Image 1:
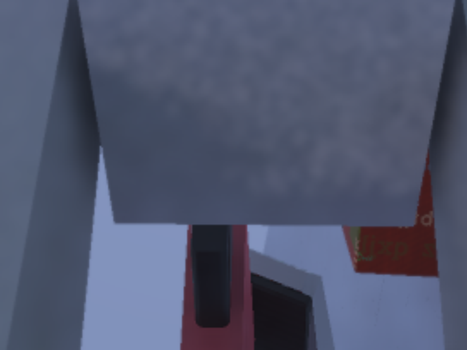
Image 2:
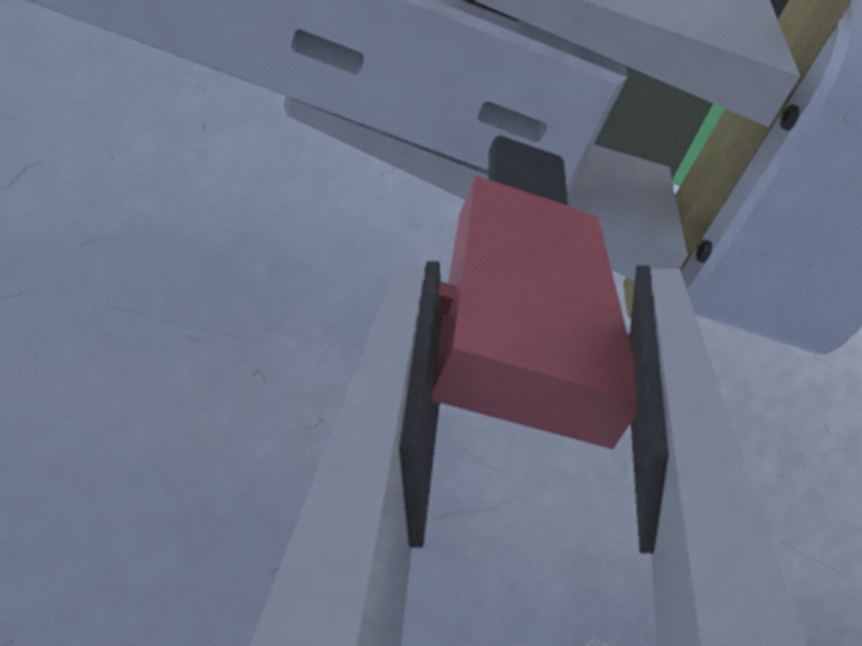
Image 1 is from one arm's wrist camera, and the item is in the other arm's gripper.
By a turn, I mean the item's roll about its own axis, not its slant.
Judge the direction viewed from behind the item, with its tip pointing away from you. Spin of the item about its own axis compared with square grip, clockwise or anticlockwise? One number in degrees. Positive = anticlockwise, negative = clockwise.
-21.5
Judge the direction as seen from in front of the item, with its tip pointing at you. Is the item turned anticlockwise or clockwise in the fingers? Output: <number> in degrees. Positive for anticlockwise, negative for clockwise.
21.5
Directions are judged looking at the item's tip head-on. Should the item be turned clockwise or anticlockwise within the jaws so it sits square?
clockwise
